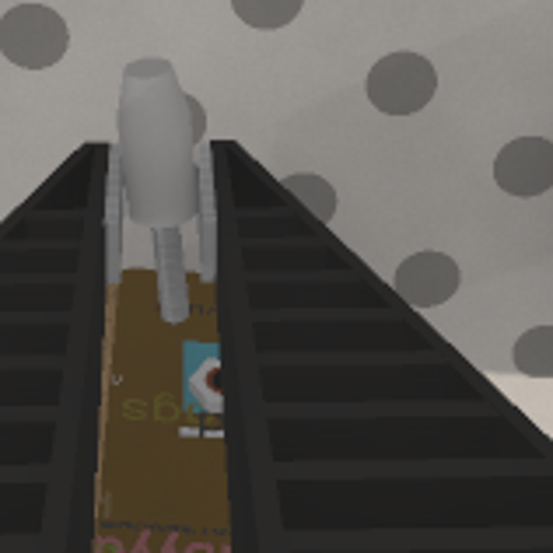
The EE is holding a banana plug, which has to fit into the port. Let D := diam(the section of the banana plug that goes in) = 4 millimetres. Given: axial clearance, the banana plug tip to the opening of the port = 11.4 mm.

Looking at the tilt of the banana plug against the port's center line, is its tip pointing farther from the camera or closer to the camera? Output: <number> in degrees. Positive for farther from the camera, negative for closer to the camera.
+1
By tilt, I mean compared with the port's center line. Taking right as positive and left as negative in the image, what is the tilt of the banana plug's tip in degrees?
10°
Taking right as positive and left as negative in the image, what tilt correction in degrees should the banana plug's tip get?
-10°
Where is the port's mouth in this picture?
[226, 381]
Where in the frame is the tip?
[175, 317]
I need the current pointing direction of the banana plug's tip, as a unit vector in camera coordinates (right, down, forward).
[0.09, 0.93, 0.36]
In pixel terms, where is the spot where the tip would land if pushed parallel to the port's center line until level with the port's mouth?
[169, 382]
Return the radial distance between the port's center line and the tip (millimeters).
8 mm
